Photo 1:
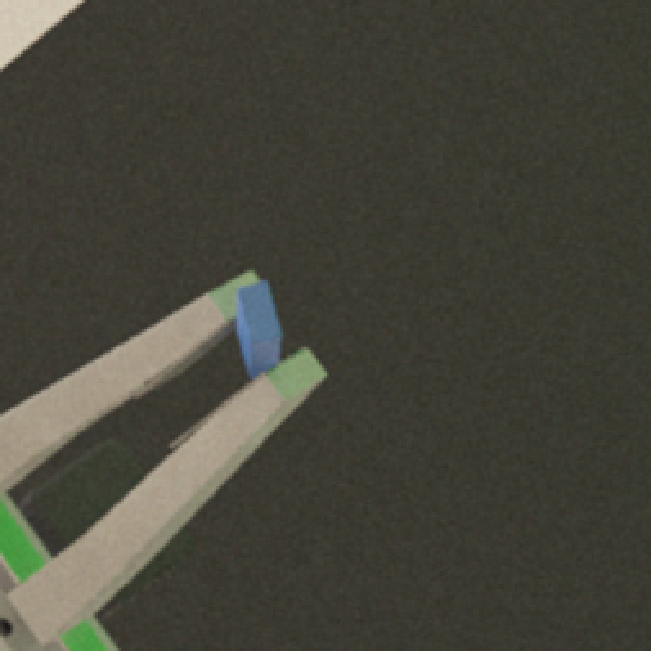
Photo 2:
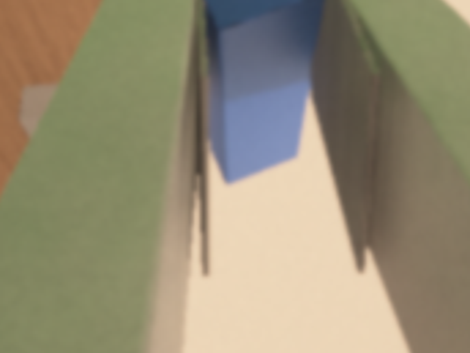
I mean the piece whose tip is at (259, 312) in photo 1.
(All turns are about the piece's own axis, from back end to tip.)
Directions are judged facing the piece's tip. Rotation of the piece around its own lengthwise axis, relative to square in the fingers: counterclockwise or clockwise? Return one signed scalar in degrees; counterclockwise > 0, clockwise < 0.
-21
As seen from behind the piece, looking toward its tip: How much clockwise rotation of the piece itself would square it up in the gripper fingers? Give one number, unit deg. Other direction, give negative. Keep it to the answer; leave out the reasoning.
21
